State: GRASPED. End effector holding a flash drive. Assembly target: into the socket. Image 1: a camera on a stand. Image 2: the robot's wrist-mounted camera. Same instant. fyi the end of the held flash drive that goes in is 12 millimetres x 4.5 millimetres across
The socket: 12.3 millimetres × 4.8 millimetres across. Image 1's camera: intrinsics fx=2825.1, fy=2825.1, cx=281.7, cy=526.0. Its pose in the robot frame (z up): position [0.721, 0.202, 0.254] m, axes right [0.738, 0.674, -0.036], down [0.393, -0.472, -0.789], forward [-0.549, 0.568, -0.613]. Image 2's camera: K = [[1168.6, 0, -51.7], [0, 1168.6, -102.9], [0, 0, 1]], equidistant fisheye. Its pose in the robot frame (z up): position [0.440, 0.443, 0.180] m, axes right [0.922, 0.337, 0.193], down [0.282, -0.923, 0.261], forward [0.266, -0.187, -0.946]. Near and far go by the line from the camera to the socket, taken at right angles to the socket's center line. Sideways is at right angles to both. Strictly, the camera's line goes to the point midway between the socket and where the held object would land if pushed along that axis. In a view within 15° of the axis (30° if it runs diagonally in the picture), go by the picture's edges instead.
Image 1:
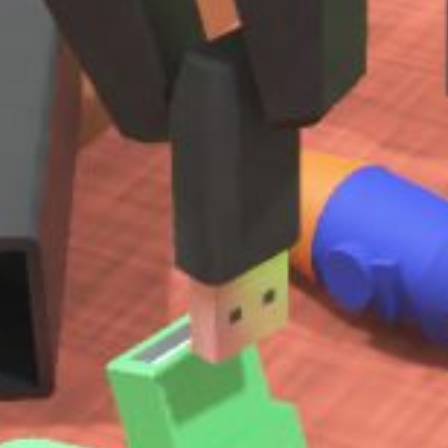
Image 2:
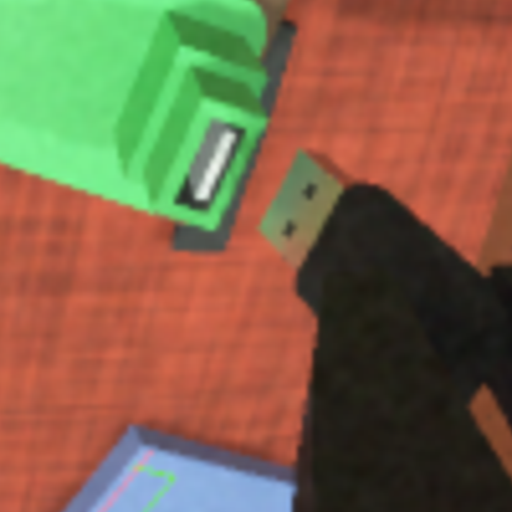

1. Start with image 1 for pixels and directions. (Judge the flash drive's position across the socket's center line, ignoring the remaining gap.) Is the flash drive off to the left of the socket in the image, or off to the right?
It's off to the right.
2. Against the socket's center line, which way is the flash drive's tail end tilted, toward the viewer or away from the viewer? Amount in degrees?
Toward, 14 degrees
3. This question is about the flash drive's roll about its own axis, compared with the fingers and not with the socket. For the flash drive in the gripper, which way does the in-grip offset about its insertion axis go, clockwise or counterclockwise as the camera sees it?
clockwise
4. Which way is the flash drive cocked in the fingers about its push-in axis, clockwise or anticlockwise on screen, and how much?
clockwise, 24°
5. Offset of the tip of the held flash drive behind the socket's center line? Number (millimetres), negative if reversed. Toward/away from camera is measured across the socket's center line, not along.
-8
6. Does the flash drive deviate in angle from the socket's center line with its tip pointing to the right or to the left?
Left
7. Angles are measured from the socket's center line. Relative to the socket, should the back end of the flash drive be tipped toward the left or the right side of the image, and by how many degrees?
Toward the left side, 11 degrees
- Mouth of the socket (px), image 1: [176, 339]
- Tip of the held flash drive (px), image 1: [239, 338]
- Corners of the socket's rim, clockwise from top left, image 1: [127, 359], [198, 315], [225, 319], [154, 364]
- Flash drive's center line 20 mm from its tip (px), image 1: [237, 194]
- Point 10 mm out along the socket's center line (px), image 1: [155, 264]
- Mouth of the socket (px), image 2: [210, 166]
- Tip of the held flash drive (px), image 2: [291, 191]
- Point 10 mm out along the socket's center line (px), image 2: [222, 200]
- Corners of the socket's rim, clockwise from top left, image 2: [212, 116], [247, 128], [207, 214], [172, 203]
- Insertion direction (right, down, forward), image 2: [0.06, -0.18, 0.98]
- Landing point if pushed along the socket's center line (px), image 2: [289, 187]
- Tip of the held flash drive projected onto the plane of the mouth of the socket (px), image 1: [242, 348]
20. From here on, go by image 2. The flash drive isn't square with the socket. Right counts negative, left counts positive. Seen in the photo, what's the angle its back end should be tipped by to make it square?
13°
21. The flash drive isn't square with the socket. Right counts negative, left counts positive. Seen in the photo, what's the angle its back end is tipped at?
-13°
